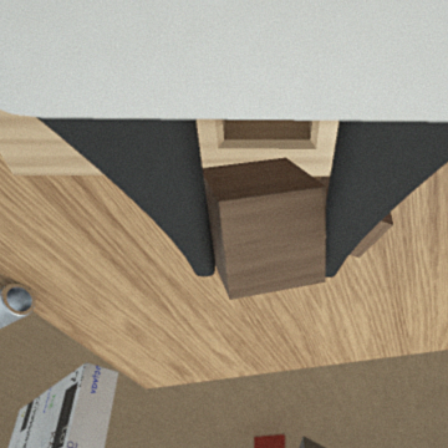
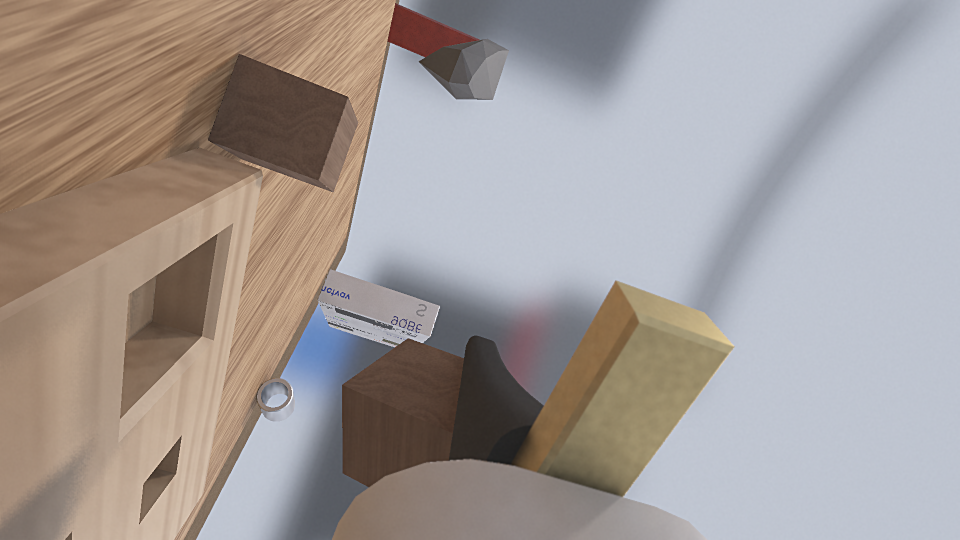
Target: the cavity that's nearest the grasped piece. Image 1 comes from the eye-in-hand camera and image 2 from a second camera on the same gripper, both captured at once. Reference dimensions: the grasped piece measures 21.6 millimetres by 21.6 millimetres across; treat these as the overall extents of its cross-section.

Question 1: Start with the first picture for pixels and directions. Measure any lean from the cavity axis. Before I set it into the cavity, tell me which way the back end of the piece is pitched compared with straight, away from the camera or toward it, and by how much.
Toward the camera by 28°
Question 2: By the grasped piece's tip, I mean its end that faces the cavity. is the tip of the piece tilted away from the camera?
yes
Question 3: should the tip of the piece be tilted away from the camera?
no
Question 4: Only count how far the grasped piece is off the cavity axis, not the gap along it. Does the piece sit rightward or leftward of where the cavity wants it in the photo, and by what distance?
Leftward, 5 mm
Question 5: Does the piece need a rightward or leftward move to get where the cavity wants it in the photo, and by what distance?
Rightward, 5 mm
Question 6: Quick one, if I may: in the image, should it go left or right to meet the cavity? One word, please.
right
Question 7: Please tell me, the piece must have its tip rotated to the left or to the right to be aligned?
To the right.
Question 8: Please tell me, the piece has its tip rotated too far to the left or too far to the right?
Too far to the left.
